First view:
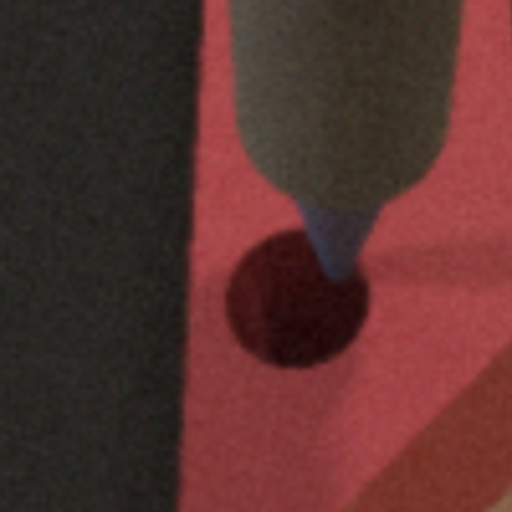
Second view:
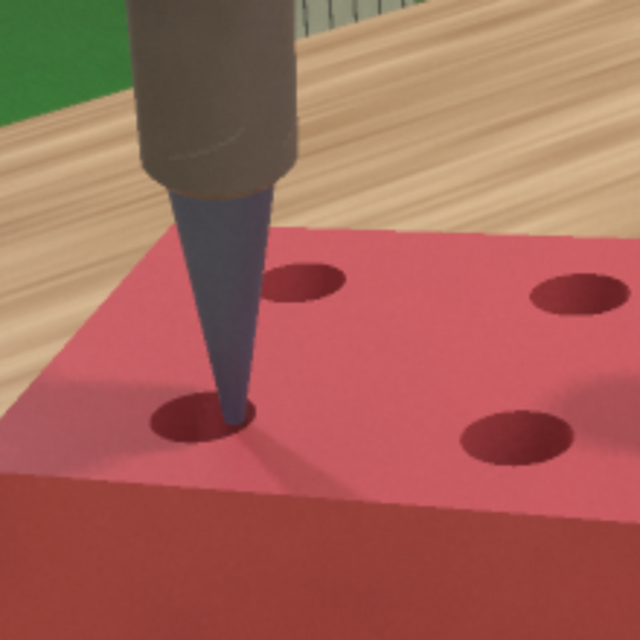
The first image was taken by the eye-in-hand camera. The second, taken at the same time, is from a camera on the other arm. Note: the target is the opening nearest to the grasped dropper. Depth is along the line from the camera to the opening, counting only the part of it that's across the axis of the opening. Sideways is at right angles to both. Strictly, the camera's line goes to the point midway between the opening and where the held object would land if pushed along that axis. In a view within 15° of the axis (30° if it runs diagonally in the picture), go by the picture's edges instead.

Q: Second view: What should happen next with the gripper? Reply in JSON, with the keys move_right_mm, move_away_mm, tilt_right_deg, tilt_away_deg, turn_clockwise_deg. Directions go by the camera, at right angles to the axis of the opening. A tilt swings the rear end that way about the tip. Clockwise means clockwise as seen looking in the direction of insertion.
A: {"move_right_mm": -3.0, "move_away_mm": 1.9, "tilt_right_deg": -3, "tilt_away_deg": 8, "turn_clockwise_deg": 0}
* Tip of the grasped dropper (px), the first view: [338, 267]
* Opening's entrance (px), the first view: [297, 297]
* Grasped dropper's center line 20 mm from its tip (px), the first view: [341, 154]
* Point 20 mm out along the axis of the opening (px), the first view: [249, 188]
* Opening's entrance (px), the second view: [202, 416]
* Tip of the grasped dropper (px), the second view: [234, 419]
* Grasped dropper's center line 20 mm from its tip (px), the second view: [223, 230]
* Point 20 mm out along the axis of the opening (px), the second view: [175, 216]
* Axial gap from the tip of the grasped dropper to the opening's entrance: 0.3 mm
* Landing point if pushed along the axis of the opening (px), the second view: [234, 421]
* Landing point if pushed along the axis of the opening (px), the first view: [338, 268]

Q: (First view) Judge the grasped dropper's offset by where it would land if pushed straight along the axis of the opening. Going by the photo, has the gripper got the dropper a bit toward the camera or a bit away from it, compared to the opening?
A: A bit away from the camera, 0.8 mm.

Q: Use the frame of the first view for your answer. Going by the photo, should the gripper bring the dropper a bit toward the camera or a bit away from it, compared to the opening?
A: A bit toward the camera, 0.8 mm.
